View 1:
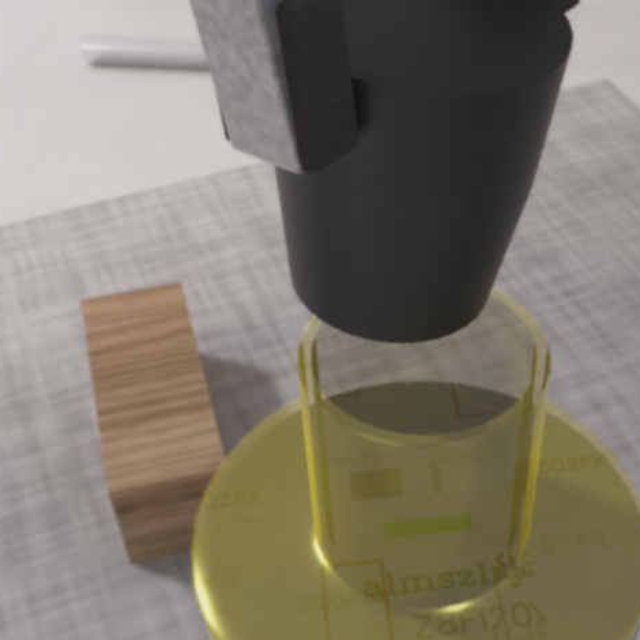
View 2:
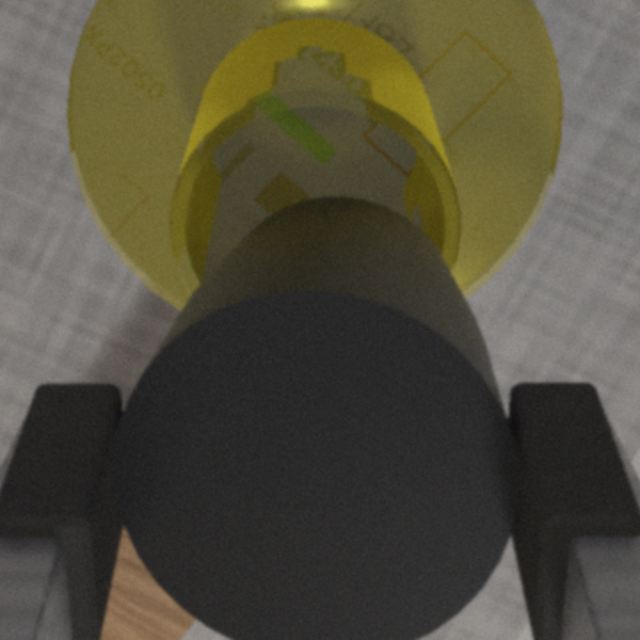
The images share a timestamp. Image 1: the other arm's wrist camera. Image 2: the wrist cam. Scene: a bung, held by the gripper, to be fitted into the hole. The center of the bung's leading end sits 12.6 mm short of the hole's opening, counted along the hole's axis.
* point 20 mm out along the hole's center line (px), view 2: x=315, y=311
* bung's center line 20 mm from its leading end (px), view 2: x=325, y=396
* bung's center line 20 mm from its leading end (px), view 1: x=407, y=135
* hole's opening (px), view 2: x=315, y=231
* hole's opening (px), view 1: x=424, y=351
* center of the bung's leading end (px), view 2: x=338, y=309
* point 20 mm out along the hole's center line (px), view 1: x=425, y=229
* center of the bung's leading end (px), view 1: x=390, y=275
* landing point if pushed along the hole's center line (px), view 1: x=392, y=349
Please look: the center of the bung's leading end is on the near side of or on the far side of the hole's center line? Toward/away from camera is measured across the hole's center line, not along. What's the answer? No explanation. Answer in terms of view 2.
far side
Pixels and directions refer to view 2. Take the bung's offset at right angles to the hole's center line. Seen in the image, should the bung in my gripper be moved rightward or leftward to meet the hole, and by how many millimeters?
Leftward, 2.3 mm
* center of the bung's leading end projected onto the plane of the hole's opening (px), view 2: x=336, y=259
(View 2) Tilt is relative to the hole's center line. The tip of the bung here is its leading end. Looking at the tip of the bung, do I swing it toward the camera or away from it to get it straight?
Toward
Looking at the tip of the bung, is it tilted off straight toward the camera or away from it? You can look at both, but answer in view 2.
Away
